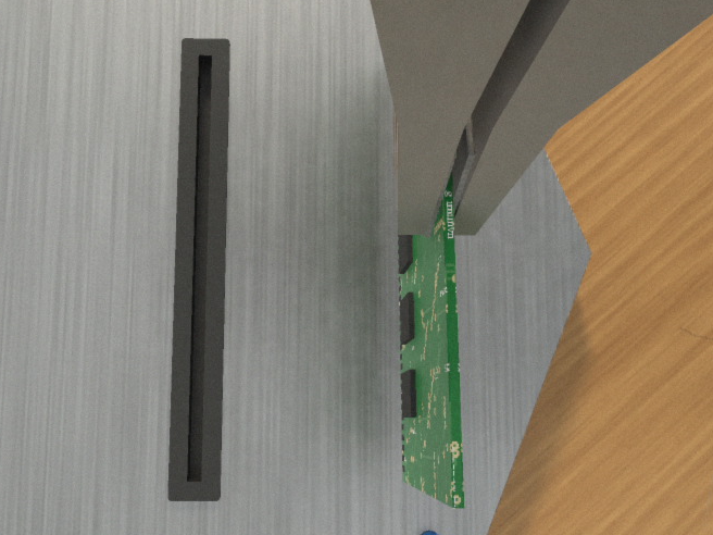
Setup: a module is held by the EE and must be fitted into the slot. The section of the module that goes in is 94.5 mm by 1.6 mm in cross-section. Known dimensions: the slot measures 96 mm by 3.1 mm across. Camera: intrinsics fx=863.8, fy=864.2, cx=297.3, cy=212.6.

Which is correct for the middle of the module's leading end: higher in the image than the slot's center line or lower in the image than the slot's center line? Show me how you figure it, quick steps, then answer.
Lower end at (401, 249), slot at (199, 260)
Gap along the axis ≈ 10.9 mm
Pushed straight in, it lands at (394, 255)
Its miss has a component of 5.6 px up in the image
Scale that way ≈ 4.42 px/mm
Offset = 5.6 / 4.42 = 1.3 mm
Answer: higher

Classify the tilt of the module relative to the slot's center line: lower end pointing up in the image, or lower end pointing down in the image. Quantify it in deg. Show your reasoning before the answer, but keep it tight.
Lower end at (401, 249)
10 mm back along its center line: (407, 240)
If it were straight, that would be at (408, 244)
The difference has a component of 4.2 px up in the image
At about 4.91 px/mm, that's 4.2 / 4.91 = 0.9 mm
Its tail end leans asin(0.9 / 10) = 5° that way, so its lower end points down in the image
Answer: 5° down

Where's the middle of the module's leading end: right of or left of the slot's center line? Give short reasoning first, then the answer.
Lower end at (401, 249), slot at (199, 260)
Gap along the axis ≈ 10.9 mm
Pushed straight in, it lands at (394, 255)
Its miss has a component of 194.8 px right
Scale that way ≈ 4.44 px/mm
Offset = 194.8 / 4.44 = 43.9 mm
Answer: right
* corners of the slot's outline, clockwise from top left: (198, 59), (211, 59), (201, 476), (187, 476)
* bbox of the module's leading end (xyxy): [393, 54, 410, 468]
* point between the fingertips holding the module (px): (431, 194)
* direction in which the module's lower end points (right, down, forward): [0.00, 0.24, 0.97]
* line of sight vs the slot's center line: 8°
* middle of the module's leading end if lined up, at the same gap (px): (195, 255)
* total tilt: 5°
